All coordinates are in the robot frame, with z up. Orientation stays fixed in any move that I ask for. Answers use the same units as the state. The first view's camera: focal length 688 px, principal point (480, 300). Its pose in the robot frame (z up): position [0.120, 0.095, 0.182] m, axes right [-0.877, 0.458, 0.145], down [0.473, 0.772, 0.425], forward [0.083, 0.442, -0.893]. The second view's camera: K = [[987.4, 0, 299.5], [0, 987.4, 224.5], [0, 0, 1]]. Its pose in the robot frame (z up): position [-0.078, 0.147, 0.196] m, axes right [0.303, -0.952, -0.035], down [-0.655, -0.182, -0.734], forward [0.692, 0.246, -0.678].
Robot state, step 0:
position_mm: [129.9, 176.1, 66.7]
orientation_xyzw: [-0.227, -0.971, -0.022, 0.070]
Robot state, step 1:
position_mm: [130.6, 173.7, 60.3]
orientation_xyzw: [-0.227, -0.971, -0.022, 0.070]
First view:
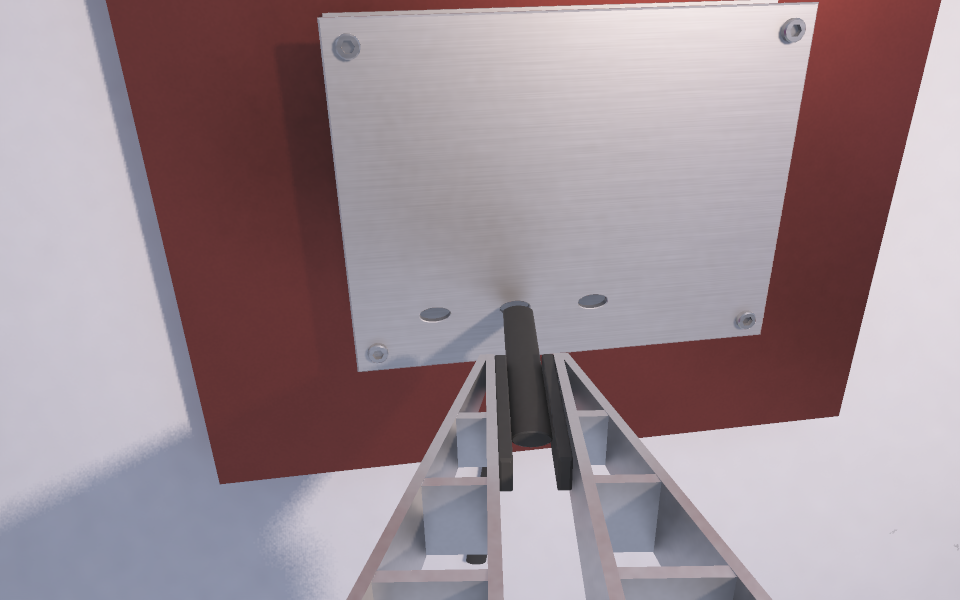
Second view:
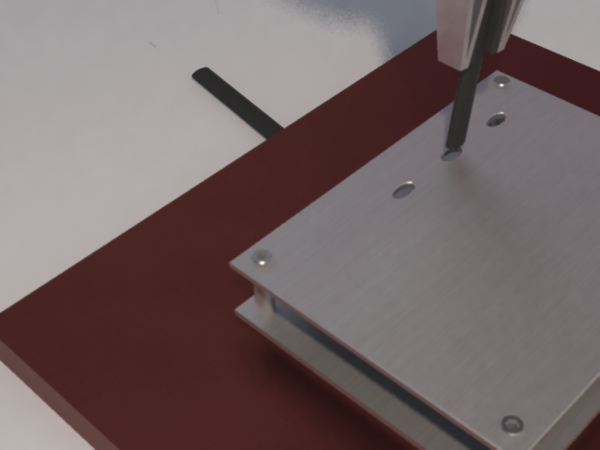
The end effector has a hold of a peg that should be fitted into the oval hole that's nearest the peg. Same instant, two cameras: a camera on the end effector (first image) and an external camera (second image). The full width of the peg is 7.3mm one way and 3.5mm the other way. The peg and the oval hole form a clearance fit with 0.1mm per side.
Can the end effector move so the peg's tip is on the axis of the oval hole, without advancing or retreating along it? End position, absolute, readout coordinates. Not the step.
[131.0, 174.4, 60.3]
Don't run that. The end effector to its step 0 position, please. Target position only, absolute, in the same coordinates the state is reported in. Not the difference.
[129.9, 176.1, 66.7]
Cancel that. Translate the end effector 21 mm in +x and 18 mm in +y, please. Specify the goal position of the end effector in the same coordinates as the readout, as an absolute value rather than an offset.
[151.6, 191.7, 60.3]
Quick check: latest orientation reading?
[-0.227, -0.971, -0.022, 0.070]
